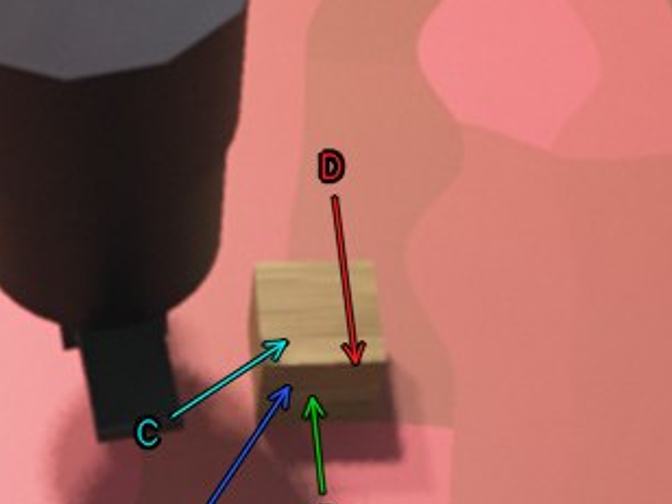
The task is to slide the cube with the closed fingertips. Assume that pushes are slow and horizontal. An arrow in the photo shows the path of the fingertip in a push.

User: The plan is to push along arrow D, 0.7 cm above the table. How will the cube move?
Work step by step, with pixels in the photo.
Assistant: The push goes from [334, 197] to [355, 362].
In the photo, it goes mostly down.
The center of mass is at [313, 343]. Projected to the push's height, it's at [310, 360].
The push's line passes right of the center of mass.
Pushing down, right of the center of mass, turns it clockwise.
Answer: It slides, and turns clockwise by about 45° (seen from above).
